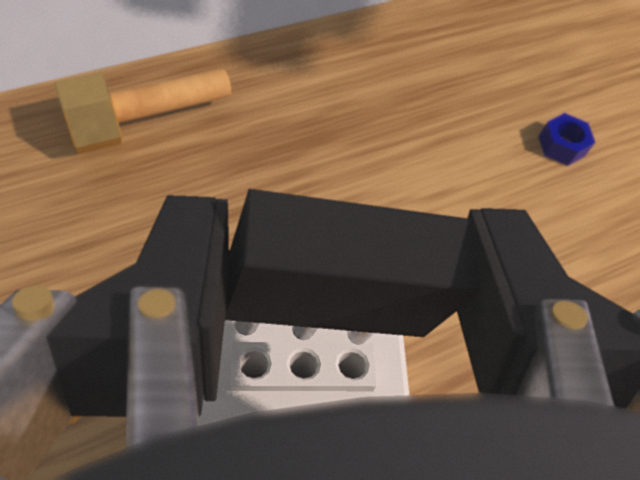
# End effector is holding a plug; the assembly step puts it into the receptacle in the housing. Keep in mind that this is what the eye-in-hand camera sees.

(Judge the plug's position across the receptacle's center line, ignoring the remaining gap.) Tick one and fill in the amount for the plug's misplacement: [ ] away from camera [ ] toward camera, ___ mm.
Toward camera, 2 mm
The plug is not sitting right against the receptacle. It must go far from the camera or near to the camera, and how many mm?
Far from the camera, by 2 mm.
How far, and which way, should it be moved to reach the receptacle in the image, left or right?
2 mm right
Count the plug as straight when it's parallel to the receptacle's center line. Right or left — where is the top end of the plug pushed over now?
It is pushed over to the right.
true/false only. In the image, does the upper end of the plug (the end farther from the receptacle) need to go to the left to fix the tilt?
true
